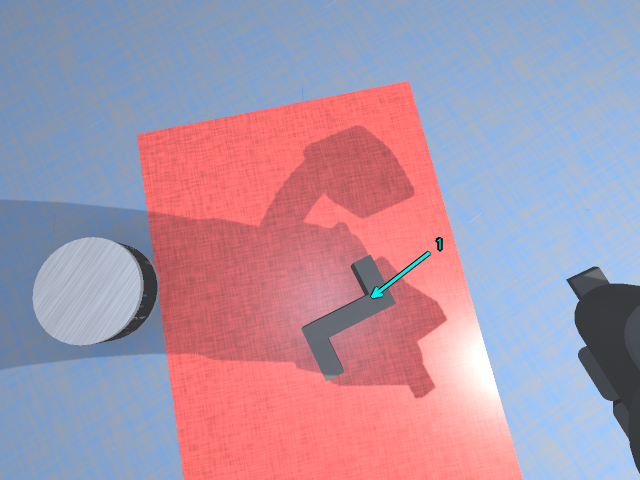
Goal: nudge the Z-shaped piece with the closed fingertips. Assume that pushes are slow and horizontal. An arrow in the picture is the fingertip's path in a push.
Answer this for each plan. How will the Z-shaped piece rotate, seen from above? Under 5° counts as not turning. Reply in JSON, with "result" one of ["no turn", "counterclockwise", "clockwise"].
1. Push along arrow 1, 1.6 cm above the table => {"result": "no turn"}
